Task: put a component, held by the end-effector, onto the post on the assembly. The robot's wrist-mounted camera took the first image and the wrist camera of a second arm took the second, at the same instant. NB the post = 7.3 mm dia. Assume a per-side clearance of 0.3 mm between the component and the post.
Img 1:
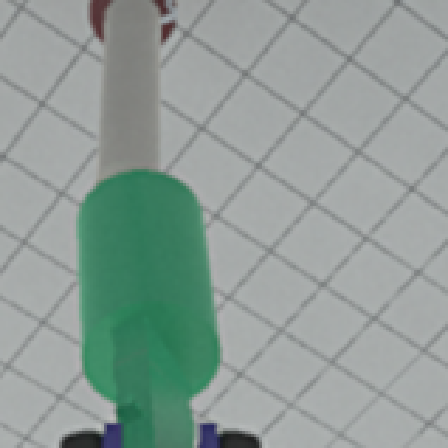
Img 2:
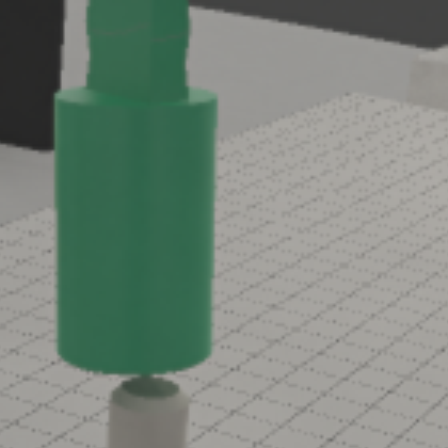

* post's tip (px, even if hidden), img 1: (127, 193)
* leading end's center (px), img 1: (140, 222)
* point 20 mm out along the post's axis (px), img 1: (124, 290)
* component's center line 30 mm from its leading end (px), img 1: (154, 398)
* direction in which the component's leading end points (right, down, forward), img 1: [-0.06, -0.68, 0.73]
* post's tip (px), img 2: (150, 387)
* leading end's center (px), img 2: (134, 353)
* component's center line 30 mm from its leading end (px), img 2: (136, 24)
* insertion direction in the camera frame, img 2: [-0.09, 0.86, 0.51]
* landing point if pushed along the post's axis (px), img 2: (132, 377)
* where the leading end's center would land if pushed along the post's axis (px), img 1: (140, 211)

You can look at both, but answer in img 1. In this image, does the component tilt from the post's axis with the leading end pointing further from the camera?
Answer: no

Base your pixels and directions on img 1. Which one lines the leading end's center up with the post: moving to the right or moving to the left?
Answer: left

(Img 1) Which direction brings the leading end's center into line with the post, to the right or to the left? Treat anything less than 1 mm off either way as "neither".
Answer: left

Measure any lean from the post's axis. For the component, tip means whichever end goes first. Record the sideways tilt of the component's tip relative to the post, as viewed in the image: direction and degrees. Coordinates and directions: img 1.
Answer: Left, 3.4°

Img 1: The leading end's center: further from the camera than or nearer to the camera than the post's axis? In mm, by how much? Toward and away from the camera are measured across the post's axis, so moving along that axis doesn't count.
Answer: further, 2 mm

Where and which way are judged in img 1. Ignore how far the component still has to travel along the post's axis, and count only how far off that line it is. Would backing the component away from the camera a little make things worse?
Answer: Yes

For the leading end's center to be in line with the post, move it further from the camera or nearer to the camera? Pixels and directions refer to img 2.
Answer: nearer

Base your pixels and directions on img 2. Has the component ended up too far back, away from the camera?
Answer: Yes
